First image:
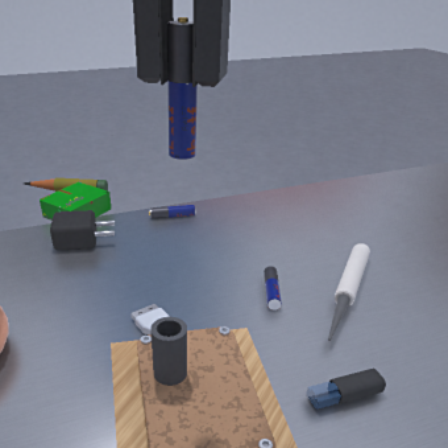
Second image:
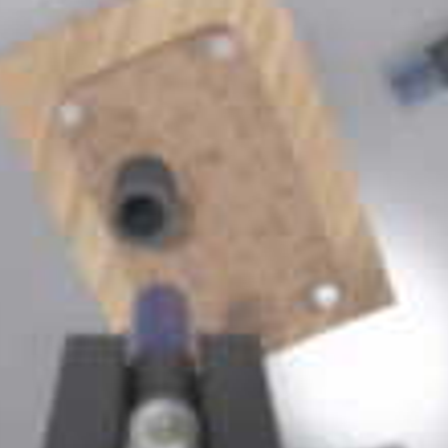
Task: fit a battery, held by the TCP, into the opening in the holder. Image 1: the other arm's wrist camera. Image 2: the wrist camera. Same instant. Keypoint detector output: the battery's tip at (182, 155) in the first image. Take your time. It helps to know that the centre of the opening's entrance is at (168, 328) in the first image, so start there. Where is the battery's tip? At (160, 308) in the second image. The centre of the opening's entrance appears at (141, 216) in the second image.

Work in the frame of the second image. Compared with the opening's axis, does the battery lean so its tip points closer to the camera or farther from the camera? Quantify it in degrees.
0 degrees
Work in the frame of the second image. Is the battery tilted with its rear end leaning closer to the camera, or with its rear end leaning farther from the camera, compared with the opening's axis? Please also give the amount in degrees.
0 degrees
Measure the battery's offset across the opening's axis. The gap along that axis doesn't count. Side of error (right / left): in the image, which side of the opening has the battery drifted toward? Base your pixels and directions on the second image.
Right
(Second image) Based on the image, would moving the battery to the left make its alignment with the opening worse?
No
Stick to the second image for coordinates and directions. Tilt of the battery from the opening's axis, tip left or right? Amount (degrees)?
1 degree left
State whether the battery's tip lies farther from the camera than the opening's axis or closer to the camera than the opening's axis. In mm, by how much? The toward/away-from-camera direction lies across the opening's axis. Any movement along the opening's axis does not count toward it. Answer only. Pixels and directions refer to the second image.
8.7 mm closer
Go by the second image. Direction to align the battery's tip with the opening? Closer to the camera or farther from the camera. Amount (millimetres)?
8.7 mm farther
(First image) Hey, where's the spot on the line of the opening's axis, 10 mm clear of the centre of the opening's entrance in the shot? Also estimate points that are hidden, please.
(168, 312)
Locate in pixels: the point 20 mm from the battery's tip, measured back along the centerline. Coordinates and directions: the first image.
(182, 100)
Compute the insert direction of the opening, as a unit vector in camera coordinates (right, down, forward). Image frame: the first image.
[-0.01, 0.79, 0.62]
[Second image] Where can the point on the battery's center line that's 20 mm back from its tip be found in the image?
(161, 356)
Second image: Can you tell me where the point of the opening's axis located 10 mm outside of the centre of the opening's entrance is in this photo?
(141, 228)
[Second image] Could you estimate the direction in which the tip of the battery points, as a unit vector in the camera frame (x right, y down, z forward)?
[-0.01, -0.43, 0.90]
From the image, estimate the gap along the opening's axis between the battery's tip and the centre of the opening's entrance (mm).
82.3
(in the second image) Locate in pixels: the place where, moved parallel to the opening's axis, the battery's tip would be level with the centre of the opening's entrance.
(161, 184)
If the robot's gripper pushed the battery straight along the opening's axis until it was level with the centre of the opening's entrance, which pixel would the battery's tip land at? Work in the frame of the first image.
(183, 319)
